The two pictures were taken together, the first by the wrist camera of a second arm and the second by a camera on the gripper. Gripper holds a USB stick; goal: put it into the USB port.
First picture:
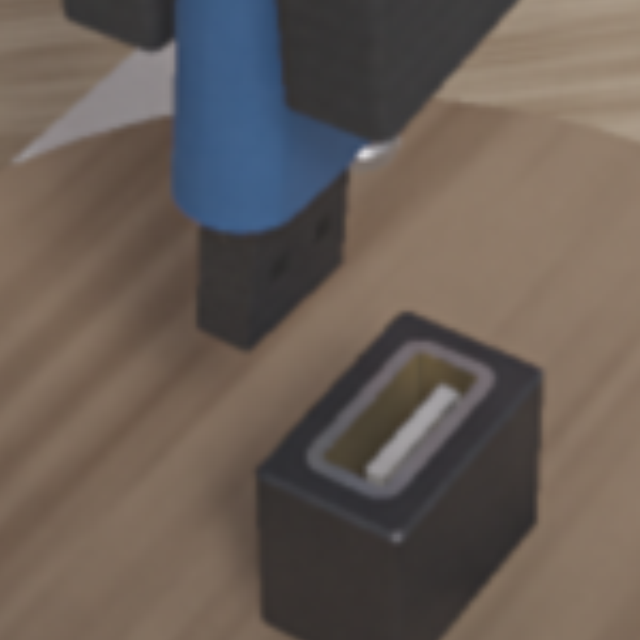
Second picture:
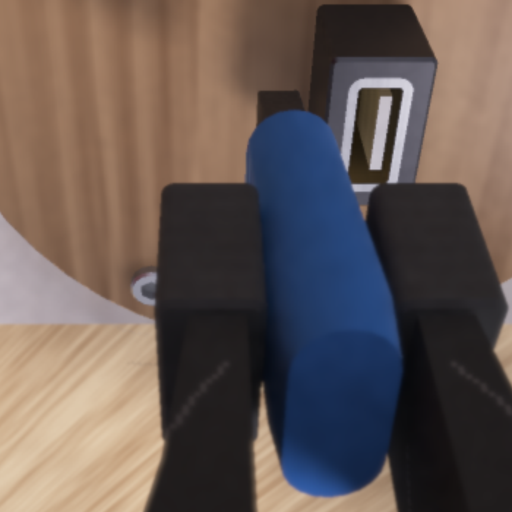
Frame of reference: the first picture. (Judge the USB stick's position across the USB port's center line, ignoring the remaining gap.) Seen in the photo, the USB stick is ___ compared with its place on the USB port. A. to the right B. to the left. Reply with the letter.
B
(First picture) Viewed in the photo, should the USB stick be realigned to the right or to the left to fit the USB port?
Right
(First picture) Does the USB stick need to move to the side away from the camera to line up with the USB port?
No
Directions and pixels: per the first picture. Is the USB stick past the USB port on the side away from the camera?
Yes
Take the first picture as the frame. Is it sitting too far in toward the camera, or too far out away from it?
Too far out away from it
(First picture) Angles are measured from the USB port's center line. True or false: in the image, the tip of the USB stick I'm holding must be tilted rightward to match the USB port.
True
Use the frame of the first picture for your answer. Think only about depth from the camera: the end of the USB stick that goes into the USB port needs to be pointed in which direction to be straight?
Away from the camera
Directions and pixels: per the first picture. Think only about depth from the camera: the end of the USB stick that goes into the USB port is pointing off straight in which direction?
Toward the camera
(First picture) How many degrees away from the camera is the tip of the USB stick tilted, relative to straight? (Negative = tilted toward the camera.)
-2°
